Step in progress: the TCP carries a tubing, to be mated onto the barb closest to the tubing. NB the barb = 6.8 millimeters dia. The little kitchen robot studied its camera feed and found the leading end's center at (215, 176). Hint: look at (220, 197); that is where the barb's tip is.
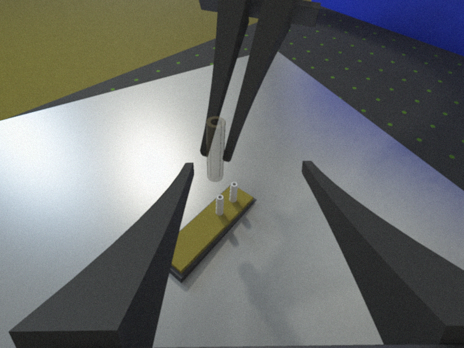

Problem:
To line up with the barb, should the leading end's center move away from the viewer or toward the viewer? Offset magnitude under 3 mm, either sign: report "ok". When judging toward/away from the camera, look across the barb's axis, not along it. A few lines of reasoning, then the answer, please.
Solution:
Leading end at (215, 176), barb at (220, 197)
Gap along the axis ≈ 24.0 mm
Pushed straight on, it lands at (214, 195)
Its miss has a component of 1.1 px away from the viewer
Scale that way ≈ 0.94 px/mm
Offset = 1.1 / 0.94 = 1.2 mm
=> ok
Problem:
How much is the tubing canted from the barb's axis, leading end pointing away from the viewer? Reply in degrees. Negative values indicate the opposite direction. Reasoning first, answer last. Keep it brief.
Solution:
Leading end at (215, 176)
50 mm back along its center line: (215, 123)
If it were straight, that would be at (215, 123)
The difference has a component of 0.0 px toward the viewer
At about 0.94 px/mm, that's 0.0 / 0.94 = 0.0 mm
Its rear end leans asin(0.0 / 50) = 0° that way
=> 0
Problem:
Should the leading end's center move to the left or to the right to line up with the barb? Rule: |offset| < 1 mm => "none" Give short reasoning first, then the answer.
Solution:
Leading end at (215, 176), barb at (220, 197)
Gap along the axis ≈ 24.0 mm
Pushed straight on, it lands at (214, 195)
Its miss has a component of 5.4 px to the left
Scale that way ≈ 1.2 px/mm
Offset = 5.4 / 1.2 = 4.5 mm
=> right
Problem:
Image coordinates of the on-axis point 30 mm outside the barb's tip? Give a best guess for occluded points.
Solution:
(221, 172)
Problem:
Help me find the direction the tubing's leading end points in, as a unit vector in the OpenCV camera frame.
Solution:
[-0.05, 0.69, 0.72]
